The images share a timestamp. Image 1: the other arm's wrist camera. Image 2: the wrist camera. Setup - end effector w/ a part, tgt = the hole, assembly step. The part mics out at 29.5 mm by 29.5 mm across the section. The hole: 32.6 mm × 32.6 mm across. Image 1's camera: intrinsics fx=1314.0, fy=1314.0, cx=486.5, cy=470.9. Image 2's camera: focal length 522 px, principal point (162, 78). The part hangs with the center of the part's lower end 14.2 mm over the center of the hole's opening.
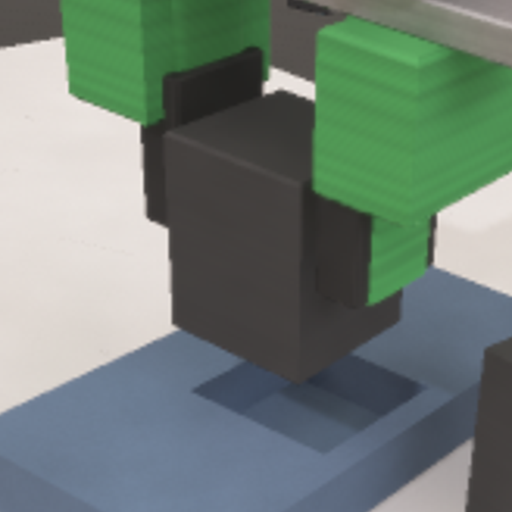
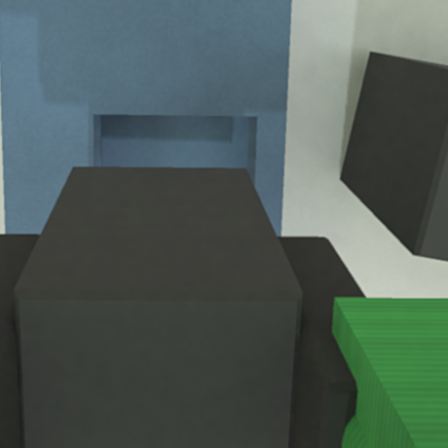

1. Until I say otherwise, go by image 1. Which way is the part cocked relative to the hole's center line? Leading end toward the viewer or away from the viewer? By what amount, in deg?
3° away
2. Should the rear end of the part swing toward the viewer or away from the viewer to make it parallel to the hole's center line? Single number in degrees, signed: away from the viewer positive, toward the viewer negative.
3
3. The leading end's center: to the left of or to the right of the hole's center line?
Left
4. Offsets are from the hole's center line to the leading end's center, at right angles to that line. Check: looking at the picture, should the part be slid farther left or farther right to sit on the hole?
Farther right
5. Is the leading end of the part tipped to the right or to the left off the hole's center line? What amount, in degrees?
1° right
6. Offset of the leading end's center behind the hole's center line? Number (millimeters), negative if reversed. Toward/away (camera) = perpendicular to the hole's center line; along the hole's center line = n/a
-2
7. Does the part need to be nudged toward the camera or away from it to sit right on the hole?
Away from it
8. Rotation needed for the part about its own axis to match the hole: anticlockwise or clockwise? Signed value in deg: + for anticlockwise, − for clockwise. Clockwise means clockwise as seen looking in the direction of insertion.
0
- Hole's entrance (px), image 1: (311, 388)
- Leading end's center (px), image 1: (288, 326)
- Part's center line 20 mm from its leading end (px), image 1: (289, 228)
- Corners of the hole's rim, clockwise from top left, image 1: (189, 390), (301, 332), (429, 387), (324, 454)
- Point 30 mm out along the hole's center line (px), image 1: (317, 245)
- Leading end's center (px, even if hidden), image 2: (158, 245)
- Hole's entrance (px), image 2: (173, 194)
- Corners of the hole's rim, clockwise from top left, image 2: (93, 114), (257, 116), (251, 271), (94, 268)
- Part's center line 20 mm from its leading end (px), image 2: (158, 316)
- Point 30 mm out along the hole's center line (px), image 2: (175, 267)
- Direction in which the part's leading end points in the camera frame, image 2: [0.00, -0.18, 0.98]
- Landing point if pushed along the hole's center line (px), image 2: (160, 213)
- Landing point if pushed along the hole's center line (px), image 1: (286, 392)
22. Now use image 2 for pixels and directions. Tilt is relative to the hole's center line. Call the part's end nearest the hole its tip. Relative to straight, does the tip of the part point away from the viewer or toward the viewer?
toward
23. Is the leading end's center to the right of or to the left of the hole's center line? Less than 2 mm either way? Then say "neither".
Left
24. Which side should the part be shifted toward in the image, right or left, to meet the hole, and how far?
Right, 3 mm
